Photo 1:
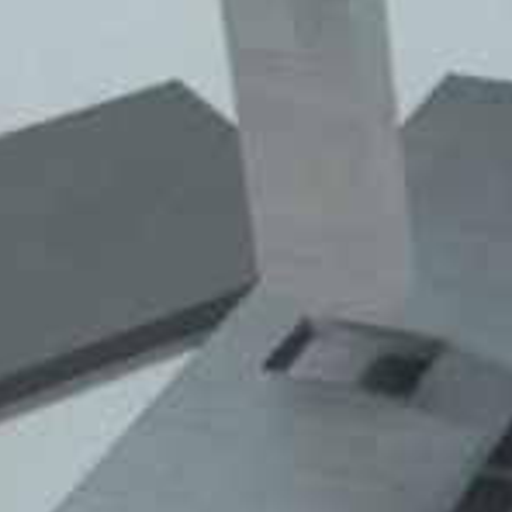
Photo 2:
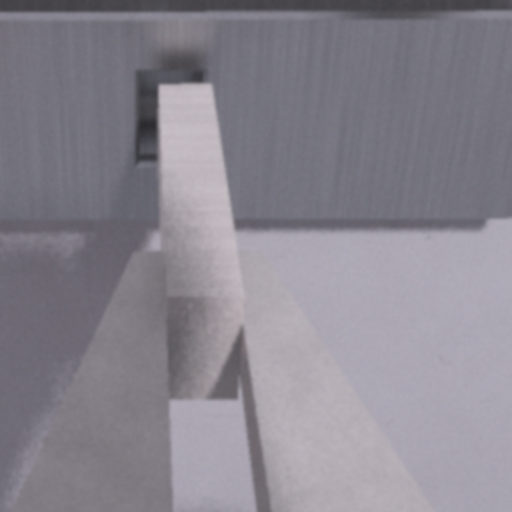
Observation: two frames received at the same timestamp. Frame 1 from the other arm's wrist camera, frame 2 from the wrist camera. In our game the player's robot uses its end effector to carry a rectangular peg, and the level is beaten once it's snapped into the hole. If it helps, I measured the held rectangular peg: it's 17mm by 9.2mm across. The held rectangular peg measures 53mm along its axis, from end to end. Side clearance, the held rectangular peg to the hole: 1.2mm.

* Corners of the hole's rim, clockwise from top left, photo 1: (309, 318), (444, 340), (407, 390), (268, 366)
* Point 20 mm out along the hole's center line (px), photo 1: (340, 218)
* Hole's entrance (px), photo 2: (170, 119)
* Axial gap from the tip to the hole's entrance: 6.8 mm
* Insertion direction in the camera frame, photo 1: [0.03, 0.86, 0.51]
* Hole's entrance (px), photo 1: (357, 353)
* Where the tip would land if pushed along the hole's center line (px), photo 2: (182, 107)
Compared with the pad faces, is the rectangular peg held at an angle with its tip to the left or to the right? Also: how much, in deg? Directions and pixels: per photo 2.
0°
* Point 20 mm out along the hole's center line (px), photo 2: (174, 181)
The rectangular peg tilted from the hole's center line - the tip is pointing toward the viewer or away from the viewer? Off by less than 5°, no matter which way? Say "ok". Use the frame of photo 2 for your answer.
ok
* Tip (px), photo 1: (340, 296)
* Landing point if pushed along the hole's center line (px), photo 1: (345, 341)
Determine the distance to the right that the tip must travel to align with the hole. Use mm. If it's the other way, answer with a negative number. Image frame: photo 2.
-2.3
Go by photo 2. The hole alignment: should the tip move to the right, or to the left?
Left
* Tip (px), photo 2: (184, 126)
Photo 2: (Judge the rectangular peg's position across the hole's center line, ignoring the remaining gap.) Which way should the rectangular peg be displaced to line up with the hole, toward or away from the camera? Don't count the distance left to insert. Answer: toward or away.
away
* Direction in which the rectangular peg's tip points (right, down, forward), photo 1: [0.03, 0.86, 0.51]
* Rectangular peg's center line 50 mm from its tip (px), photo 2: (202, 332)
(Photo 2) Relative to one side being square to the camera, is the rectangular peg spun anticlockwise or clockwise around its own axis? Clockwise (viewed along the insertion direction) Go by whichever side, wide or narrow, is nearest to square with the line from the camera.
Clockwise
